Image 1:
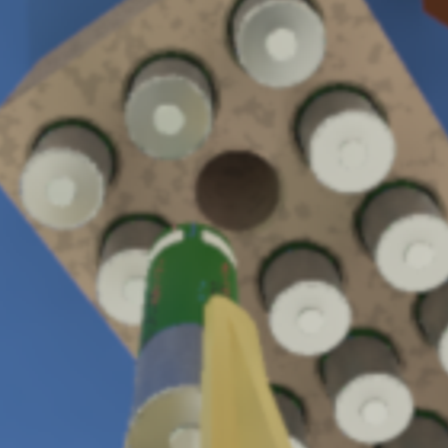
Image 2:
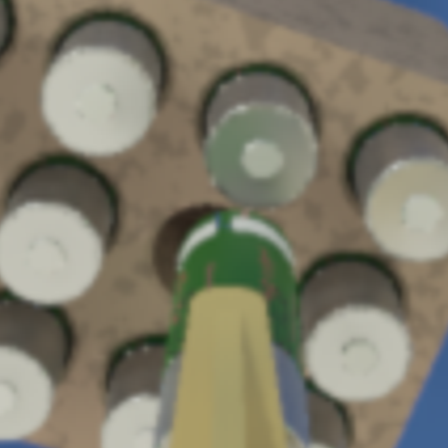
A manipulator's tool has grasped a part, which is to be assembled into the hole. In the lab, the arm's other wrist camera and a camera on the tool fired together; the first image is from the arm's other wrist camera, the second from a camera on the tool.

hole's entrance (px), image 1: (237, 192)
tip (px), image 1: (191, 262)
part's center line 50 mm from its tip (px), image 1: (191, 387)
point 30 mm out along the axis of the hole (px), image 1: (244, 238)
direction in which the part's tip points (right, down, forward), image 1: [0.00, -0.34, 0.94]
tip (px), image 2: (236, 262)
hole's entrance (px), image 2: (206, 258)
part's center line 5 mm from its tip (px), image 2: (236, 274)
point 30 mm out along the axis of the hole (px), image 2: (204, 330)
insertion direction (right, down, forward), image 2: [0.00, -0.31, 0.95]
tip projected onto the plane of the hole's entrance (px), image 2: (235, 201)
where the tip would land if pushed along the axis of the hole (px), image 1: (191, 216)

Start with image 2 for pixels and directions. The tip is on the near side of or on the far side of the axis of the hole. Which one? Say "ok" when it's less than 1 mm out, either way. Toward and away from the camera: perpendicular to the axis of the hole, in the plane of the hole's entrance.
near side

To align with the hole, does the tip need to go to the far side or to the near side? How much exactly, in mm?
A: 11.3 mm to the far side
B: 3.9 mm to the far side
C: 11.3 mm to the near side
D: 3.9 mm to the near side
A

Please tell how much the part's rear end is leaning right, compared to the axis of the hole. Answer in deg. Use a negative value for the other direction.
-0.9

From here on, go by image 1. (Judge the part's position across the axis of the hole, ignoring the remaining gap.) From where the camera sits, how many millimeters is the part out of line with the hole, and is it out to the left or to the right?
11.3 mm, to the left

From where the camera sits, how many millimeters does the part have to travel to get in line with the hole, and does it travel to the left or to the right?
11.3 mm, to the right

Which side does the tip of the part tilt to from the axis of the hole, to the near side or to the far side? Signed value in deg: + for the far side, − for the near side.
-1.4
